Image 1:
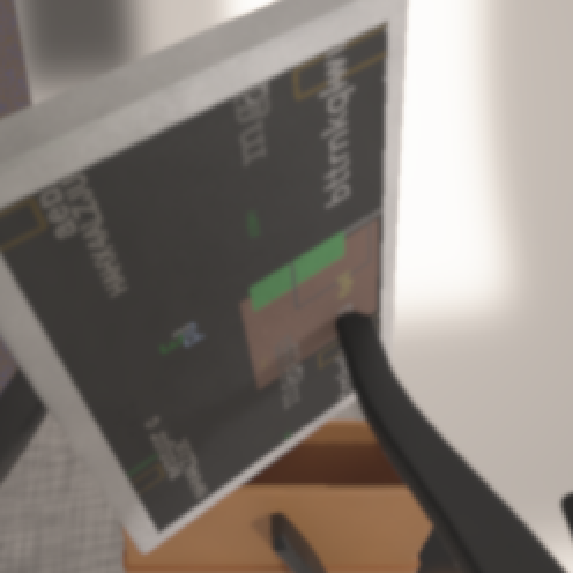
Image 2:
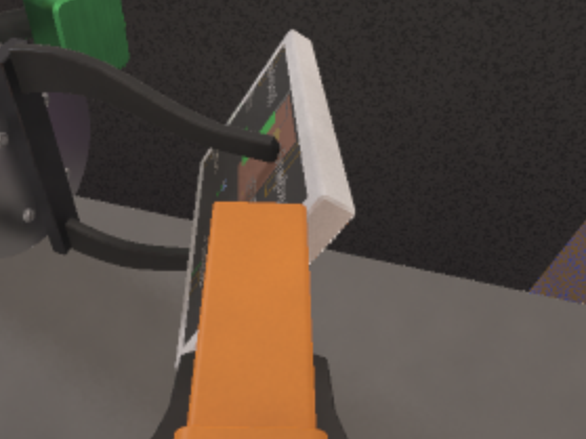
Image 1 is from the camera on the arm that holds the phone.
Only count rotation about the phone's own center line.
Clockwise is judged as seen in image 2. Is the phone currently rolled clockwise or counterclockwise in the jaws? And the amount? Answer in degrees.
Clockwise, 31°
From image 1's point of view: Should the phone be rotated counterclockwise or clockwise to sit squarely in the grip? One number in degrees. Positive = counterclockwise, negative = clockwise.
-31
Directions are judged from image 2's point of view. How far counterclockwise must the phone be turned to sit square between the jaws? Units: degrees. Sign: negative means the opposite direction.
31
